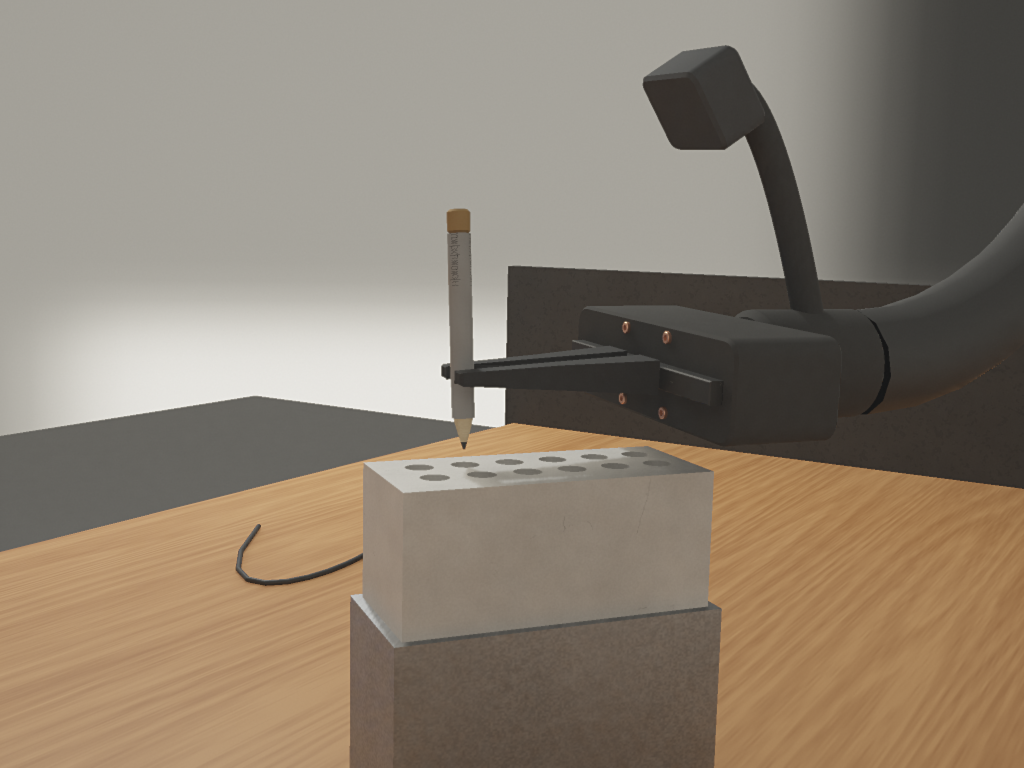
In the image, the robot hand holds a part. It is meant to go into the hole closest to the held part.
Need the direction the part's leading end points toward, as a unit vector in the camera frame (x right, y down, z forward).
[0.02, 1.00, 0.04]
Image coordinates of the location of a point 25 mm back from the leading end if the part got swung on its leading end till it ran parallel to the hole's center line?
[465, 385]
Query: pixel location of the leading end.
[464, 449]
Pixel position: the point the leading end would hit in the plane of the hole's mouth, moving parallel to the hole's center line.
[463, 464]
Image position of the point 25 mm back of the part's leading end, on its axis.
[462, 384]
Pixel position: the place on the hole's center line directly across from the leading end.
[465, 449]
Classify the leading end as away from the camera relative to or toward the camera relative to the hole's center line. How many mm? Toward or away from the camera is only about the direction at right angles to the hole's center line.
0.2 mm toward
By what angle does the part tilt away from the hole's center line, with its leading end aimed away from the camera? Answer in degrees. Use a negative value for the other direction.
-6
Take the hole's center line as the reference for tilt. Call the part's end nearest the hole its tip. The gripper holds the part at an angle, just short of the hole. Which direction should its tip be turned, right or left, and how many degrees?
Left, 2 degrees
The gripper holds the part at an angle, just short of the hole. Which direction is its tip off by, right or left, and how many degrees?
Right, 2 degrees
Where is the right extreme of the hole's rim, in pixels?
[479, 464]
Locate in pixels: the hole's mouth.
[465, 464]
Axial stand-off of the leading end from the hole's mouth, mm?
6.0 mm
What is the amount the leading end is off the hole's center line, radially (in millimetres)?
0.5
